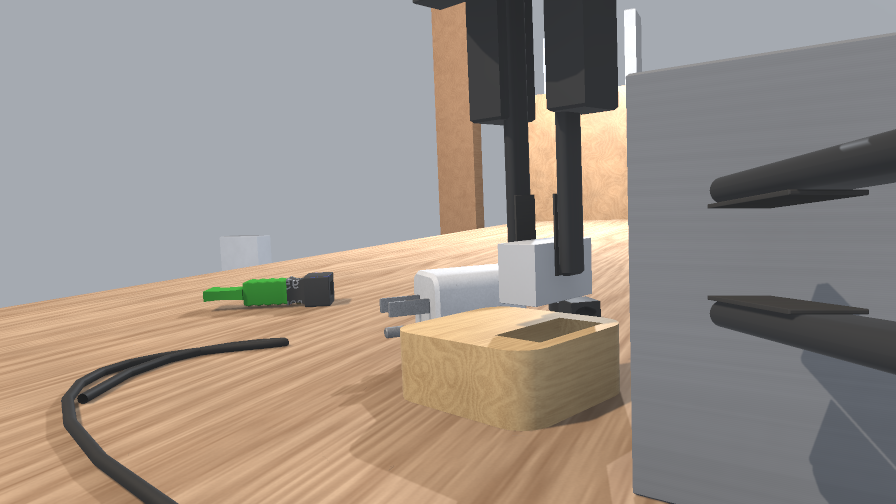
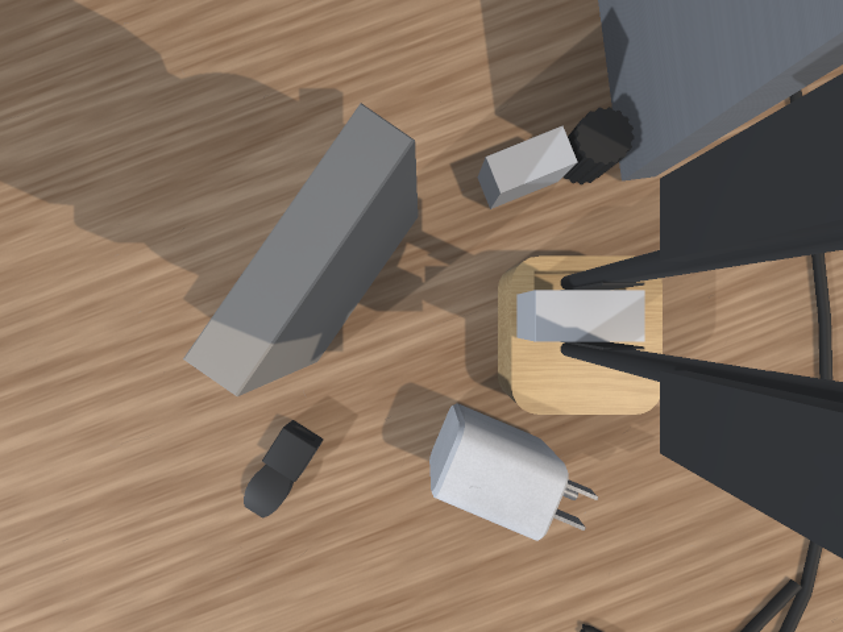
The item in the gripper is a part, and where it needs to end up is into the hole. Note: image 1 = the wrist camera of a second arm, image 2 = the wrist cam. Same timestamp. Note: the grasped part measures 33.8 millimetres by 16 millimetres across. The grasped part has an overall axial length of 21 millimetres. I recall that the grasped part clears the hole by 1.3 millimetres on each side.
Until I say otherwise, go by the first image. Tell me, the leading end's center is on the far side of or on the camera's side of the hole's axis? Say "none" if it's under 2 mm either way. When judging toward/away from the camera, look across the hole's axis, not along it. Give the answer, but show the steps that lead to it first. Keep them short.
The first image: leading end at [547, 298], hole at [550, 329]
The second image: leading end at [562, 316], hole at [580, 293]
Let g be the gap along the axis, d the offset away from the first image's camera, and s the offset to the right in the first image
s ≈ -1.0 mm
In the first image it looks 11.0 mm out along the axis: 0.98 g + 0.21 d = 11.0
In the second image it looks -6.8 mm out along the axis: 0.42 g - 0.8 d - 0.43 s = -6.8
Solving: g = 8.3 mm, d = 13.4 mm
Final answer: Far side
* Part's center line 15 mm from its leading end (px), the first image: [546, 256]
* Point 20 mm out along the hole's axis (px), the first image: [549, 270]
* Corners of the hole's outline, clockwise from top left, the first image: [494, 335], [559, 317], [603, 323], [540, 342]
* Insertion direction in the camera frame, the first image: [0.04, 1.00, 0.08]
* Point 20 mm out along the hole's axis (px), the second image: [607, 289]
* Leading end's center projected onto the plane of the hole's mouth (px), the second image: [554, 316]
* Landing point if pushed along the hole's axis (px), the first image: [547, 321]
